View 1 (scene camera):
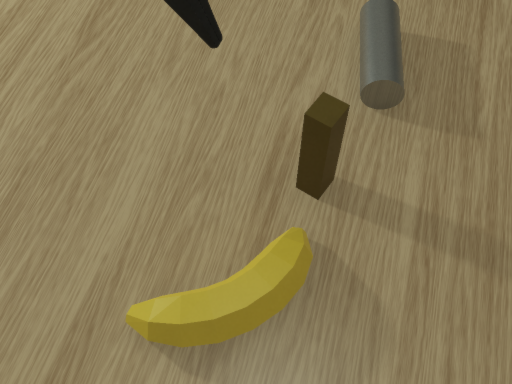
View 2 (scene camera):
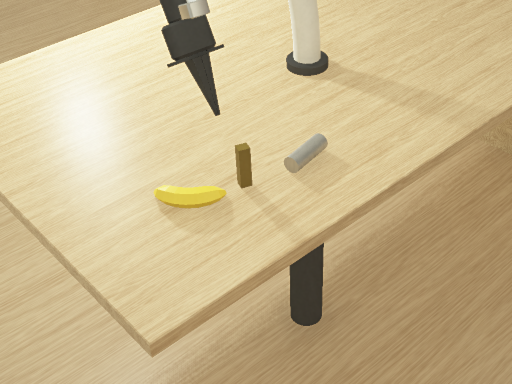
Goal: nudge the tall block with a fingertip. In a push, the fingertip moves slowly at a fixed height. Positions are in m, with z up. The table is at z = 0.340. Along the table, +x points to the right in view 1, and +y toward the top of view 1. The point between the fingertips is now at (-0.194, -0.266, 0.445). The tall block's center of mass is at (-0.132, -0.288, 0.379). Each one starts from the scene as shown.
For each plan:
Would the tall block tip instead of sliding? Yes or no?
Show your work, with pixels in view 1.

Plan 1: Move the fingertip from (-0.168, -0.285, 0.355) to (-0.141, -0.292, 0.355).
Center of mass: (320, 149)
Path: (261, 167) to (303, 176)
The push is 0.015 m up, and the edge of the base is 0.013 m past the center of mass.
Tipping takes table friction over about 0.9, and most tables have less.
Answer: No

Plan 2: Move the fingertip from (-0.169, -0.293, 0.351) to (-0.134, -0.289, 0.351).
Center of mass: (320, 149)
Path: (261, 179) to (313, 174)
The push is 0.011 m up, and the edge of the base is 0.013 m past the center of mass.
Tipping takes table friction over about 1.2, and most tables have less.
Answer: No
